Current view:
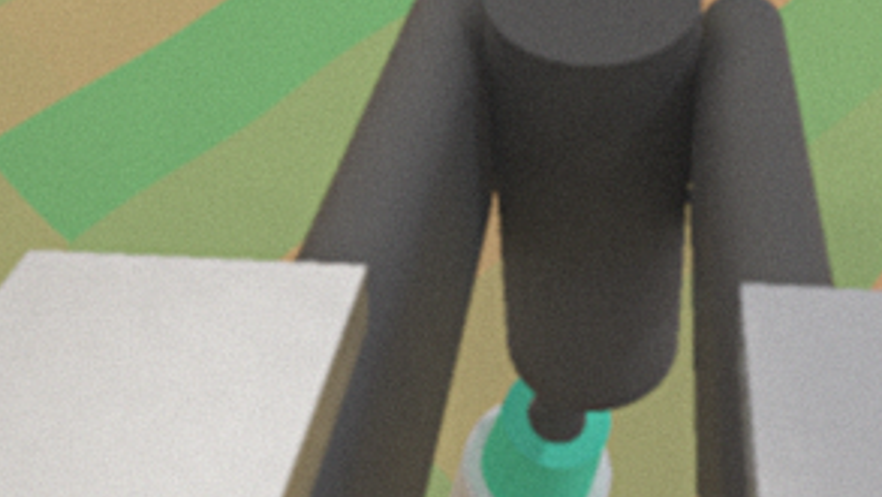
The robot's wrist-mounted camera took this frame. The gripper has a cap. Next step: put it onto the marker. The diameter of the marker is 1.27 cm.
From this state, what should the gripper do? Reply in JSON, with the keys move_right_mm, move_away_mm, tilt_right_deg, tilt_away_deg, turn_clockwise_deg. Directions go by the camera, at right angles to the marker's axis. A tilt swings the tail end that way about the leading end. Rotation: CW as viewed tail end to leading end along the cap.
{"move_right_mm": -0.5, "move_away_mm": 0.0, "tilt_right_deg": 12, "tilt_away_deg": 0, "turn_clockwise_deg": 0}
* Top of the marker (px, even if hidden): [570, 379]
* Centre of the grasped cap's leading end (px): [592, 337]
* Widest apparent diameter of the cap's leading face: 172 px
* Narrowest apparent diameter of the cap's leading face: 146 px
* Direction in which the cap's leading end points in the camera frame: [0.00, 0.74, 0.68]
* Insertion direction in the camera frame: [-0.19, 0.68, 0.71]

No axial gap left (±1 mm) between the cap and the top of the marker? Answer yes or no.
No
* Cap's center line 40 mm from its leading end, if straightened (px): [695, 72]
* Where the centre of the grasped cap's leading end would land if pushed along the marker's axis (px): [575, 381]
